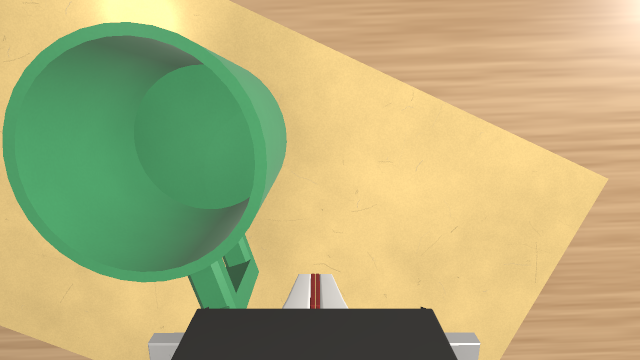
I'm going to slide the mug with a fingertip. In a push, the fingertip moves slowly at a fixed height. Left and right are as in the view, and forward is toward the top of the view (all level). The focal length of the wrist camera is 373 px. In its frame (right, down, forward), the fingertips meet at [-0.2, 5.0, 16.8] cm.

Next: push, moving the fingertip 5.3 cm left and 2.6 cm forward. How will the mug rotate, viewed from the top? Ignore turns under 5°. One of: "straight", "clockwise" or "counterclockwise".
clockwise

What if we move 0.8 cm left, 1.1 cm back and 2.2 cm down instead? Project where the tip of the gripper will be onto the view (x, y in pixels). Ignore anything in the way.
[299, 290]

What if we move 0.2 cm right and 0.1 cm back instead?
[320, 291]
